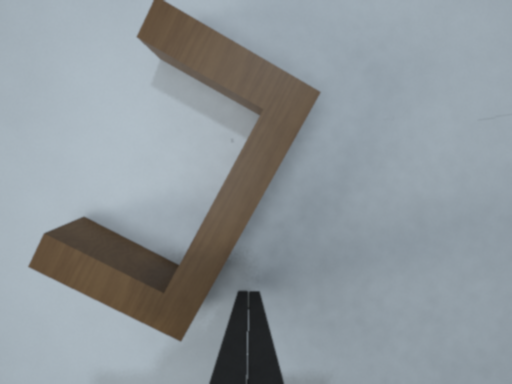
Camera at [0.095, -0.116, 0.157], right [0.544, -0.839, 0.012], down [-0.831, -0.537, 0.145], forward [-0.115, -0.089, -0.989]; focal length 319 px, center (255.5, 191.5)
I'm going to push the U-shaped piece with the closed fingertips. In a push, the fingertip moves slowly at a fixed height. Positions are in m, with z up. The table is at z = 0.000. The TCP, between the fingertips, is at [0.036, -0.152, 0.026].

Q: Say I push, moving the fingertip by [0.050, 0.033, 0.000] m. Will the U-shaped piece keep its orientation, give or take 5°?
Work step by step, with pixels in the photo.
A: The push goes from [248, 305] to [248, 168].
In the photo, it goes mostly up.
The center of mass is at [198, 189]. Projected to the push's height, it's at [194, 192].
The push's line passes right of the center of mass.
Pushing up, right of the center of mass, turns it counterclockwise.
Answer: No.
